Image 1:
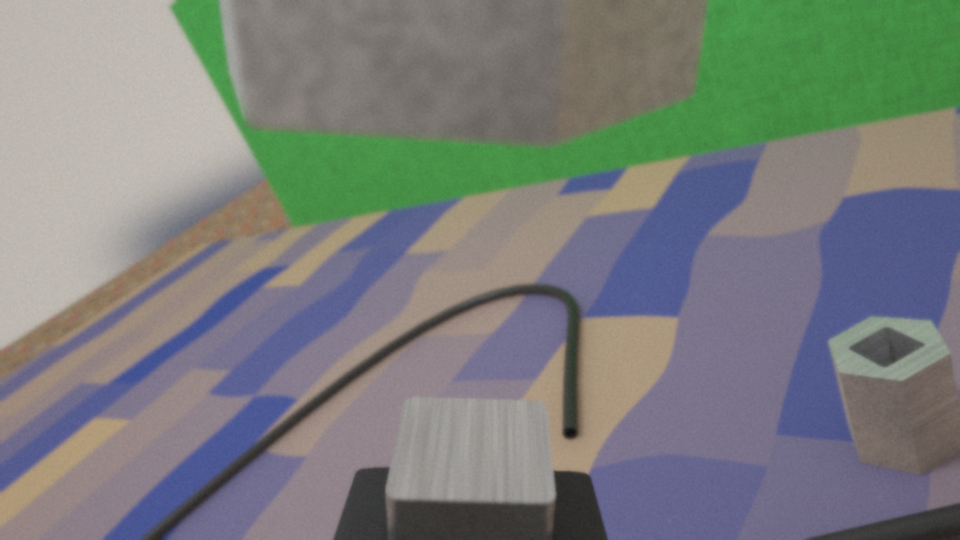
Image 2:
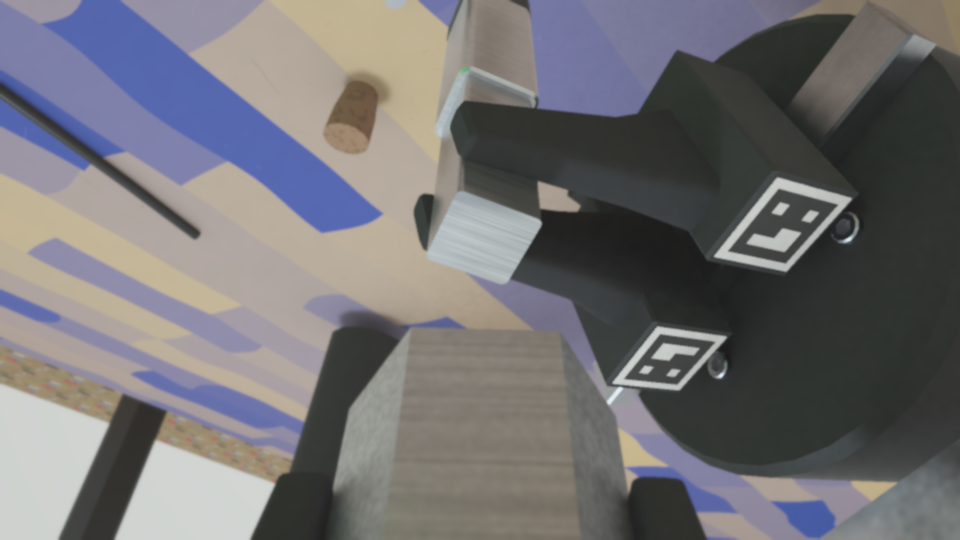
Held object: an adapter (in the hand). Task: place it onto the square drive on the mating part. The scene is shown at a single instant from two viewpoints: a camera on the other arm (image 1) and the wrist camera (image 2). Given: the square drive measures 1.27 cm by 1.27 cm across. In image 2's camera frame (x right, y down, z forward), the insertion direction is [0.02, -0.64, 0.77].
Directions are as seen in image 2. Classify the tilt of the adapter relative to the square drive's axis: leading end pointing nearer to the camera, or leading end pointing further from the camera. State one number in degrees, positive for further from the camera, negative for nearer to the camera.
0
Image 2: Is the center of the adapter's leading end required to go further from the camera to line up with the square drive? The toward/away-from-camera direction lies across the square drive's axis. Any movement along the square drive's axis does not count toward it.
no
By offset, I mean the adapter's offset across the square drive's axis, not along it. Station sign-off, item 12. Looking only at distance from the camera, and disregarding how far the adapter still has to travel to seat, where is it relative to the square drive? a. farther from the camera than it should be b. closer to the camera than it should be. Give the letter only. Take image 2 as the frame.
a
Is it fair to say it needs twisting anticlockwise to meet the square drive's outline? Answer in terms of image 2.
No
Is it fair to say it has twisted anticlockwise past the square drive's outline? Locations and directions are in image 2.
Yes
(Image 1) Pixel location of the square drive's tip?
(472, 444)
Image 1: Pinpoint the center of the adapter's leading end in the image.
(451, 86)
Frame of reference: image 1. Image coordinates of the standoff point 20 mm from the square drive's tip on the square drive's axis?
(476, 215)
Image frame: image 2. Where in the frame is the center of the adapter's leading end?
(482, 410)
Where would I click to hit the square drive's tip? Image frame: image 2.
(483, 240)
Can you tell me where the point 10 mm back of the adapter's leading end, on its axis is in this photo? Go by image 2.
(481, 489)
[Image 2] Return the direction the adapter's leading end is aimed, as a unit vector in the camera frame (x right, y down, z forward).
[0.02, -0.64, 0.77]
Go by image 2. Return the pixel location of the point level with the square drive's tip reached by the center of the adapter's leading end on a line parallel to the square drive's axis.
(485, 251)
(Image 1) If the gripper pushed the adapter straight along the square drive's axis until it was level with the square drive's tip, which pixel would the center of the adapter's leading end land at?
(451, 453)
